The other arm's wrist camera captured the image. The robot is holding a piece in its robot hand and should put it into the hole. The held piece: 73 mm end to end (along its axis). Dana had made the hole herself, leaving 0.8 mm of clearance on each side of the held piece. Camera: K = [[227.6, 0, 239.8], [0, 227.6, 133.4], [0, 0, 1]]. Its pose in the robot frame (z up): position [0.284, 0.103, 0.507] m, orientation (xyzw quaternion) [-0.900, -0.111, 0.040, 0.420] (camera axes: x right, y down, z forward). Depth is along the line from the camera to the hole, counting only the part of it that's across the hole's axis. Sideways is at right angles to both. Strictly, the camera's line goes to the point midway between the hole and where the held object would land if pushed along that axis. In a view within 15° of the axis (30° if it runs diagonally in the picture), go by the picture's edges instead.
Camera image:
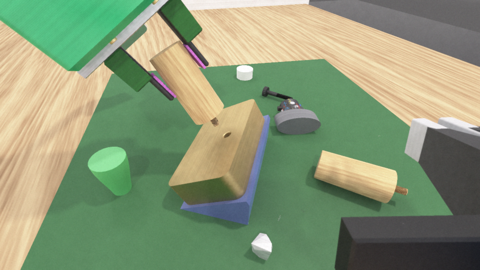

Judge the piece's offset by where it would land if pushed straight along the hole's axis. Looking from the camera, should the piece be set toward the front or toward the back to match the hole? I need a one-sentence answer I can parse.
It should be set toward the front.
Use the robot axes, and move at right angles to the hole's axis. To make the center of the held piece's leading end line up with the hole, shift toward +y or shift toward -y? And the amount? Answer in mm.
7 mm -y
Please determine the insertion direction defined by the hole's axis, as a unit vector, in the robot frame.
[0.50, 0.00, -0.87]
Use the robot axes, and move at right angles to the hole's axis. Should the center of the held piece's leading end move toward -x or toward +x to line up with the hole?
+x
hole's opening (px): [226, 134]
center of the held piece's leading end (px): [217, 124]
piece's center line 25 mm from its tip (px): [201, 102]
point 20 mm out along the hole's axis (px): [215, 116]
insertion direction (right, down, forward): [0.46, 0.75, 0.48]
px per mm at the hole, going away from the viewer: 0.5
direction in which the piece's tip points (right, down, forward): [0.48, 0.73, 0.50]
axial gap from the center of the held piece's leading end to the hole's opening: 9 mm
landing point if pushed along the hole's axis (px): [221, 132]
